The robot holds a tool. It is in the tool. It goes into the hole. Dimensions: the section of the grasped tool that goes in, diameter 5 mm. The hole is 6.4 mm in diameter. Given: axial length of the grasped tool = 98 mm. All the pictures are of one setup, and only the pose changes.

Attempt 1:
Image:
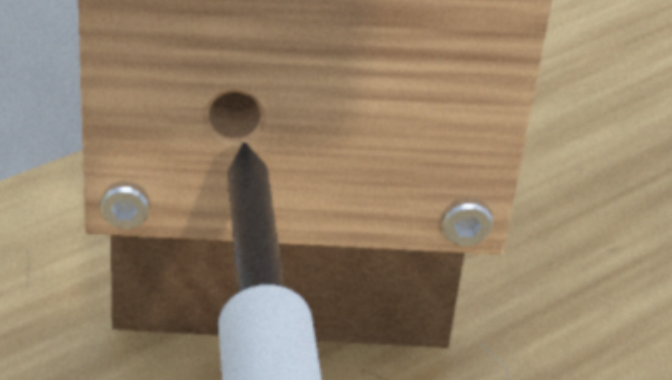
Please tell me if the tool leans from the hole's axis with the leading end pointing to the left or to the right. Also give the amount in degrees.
5 deg left
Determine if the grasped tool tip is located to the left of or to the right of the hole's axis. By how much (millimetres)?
1.5 mm right
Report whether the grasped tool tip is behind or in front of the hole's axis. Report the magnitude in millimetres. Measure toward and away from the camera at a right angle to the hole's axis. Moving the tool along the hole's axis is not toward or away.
2.2 mm behind
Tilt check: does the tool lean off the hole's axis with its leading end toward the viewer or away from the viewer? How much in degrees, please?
3 deg away
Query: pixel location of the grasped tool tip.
[244, 144]
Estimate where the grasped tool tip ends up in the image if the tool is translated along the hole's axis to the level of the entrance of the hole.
[245, 134]
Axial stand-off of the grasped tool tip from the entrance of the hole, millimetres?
2.4 mm

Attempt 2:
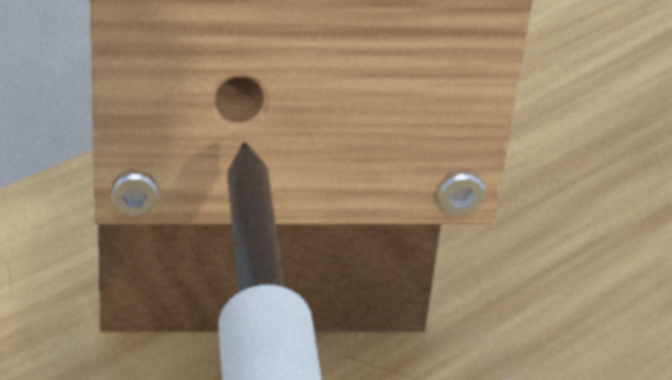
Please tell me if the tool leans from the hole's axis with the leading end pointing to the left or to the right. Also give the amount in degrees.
0 deg
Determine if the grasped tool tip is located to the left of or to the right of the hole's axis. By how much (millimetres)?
0.0 mm
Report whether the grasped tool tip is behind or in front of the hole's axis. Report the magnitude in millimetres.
0.0 mm
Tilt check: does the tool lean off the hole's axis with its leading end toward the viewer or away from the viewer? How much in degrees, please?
0 deg
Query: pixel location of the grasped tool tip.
[244, 144]
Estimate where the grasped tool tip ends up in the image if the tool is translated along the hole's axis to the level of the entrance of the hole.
[239, 102]
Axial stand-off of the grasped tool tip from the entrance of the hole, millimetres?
11.5 mm

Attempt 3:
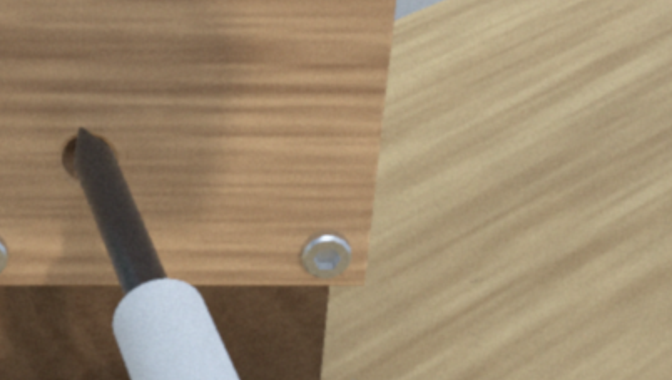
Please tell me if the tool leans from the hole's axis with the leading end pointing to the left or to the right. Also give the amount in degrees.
14 deg left
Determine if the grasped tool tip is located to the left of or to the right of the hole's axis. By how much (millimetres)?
1.0 mm left
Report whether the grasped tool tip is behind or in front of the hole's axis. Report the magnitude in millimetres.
4.3 mm in front
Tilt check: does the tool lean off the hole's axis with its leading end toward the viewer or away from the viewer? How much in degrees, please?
1 deg toward
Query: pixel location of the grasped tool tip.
[81, 129]
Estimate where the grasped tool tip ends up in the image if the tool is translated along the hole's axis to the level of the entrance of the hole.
[81, 128]
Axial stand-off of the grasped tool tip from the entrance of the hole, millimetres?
0.2 mm
